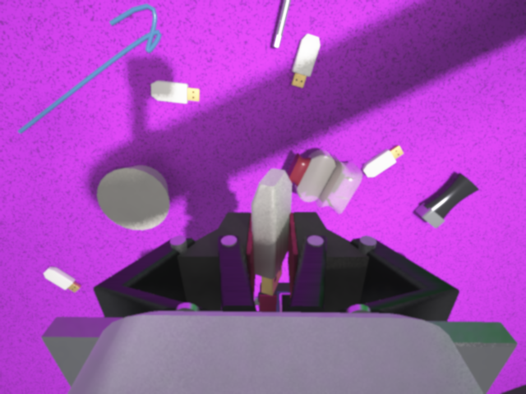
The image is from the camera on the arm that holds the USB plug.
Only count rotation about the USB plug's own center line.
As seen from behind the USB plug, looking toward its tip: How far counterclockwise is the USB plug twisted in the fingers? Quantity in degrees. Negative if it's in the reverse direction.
-20

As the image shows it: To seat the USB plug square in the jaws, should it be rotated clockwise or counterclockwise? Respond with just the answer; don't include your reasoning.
counterclockwise

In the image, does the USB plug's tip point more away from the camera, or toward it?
away
